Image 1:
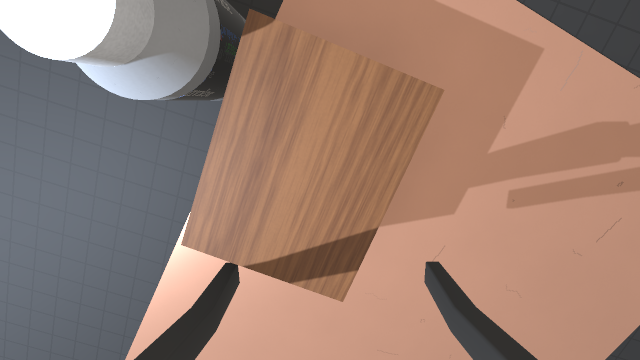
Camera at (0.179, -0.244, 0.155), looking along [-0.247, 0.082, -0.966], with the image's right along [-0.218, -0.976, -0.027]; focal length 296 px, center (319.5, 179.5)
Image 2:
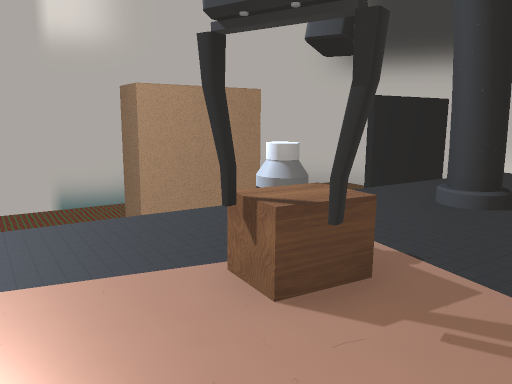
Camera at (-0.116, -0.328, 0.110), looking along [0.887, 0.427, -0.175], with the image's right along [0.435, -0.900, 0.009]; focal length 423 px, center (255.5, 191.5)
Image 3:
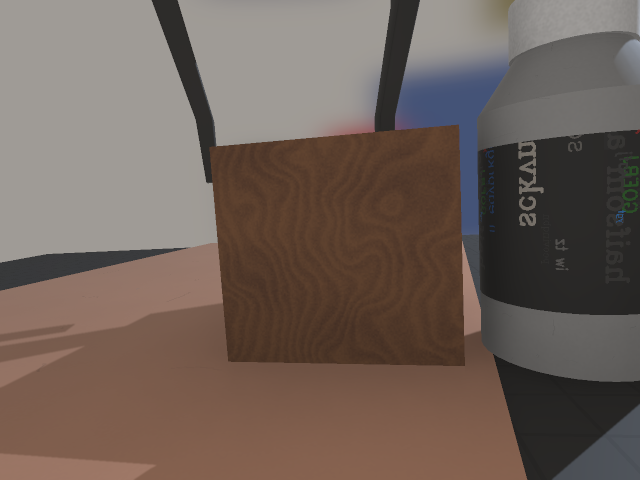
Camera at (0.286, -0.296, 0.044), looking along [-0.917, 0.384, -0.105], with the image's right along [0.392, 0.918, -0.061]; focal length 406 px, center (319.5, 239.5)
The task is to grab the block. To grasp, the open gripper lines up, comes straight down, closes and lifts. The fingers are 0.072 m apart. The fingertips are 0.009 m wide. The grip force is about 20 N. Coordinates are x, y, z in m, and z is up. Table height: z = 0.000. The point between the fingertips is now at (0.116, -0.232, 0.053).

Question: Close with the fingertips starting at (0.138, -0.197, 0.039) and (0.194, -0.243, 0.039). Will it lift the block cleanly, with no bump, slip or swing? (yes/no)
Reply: no
